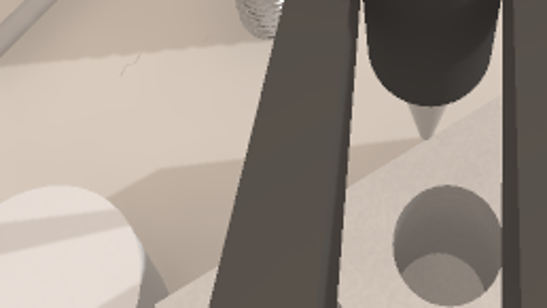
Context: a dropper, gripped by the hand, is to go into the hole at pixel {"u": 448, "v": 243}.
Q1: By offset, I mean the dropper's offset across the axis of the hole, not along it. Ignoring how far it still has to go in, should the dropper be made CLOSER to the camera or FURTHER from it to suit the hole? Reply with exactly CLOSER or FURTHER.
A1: CLOSER
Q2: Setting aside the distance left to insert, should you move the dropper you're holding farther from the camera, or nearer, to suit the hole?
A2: Nearer
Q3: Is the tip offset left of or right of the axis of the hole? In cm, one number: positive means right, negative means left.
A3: -0.53
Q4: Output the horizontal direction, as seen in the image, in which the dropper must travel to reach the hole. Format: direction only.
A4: right
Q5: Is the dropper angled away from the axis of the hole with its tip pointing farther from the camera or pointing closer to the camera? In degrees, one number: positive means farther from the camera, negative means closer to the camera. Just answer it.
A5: 5
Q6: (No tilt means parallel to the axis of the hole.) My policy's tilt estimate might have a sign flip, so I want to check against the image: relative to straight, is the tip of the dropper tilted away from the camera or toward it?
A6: The tip is tilted away from the camera.
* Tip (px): [426, 133]
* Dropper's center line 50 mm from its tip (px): [431, 8]
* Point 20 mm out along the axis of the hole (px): [454, 201]
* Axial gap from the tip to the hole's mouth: 1.13 cm
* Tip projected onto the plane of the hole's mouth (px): [424, 159]
